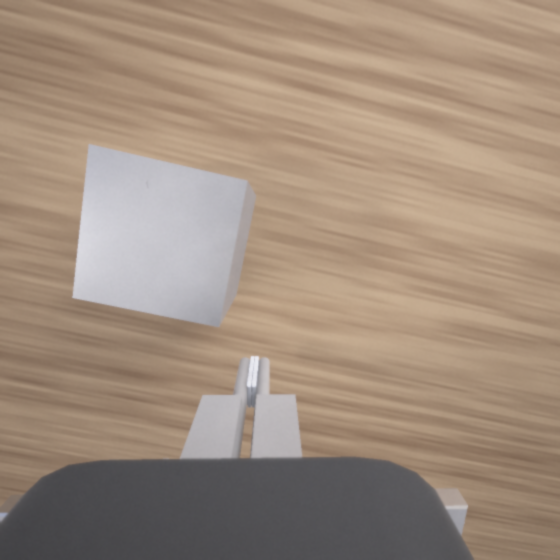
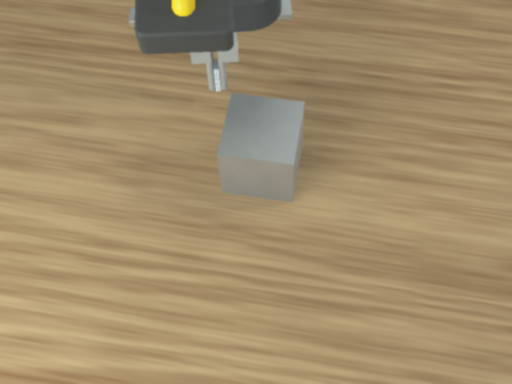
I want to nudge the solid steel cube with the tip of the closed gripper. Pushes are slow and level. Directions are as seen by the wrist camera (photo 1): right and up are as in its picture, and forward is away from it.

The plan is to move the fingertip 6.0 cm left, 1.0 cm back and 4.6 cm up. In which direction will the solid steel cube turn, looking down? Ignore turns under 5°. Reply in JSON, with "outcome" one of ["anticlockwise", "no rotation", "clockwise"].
{"outcome": "clockwise"}

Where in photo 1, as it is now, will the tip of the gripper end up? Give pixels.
[135, 280]

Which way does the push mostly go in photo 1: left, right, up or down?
left

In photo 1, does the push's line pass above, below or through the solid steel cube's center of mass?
Below it

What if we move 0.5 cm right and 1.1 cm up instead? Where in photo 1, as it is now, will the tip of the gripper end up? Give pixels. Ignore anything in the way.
[263, 346]

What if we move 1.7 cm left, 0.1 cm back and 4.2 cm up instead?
[222, 288]

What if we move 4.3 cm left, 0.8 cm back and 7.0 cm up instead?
[170, 234]

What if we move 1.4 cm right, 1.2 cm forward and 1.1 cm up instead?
[281, 341]
